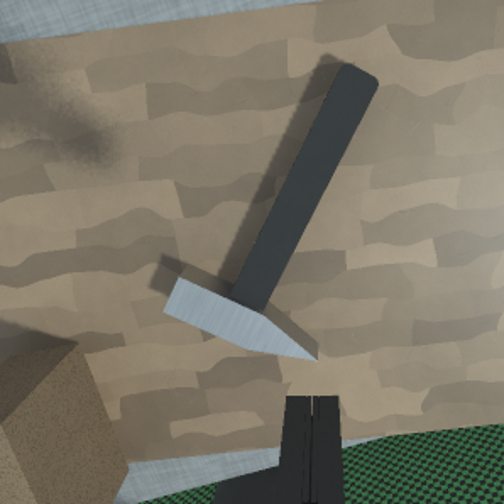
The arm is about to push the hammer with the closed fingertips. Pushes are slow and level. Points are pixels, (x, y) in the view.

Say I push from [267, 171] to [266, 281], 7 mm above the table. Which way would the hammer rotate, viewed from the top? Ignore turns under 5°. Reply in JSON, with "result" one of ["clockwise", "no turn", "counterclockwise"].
{"result": "clockwise"}
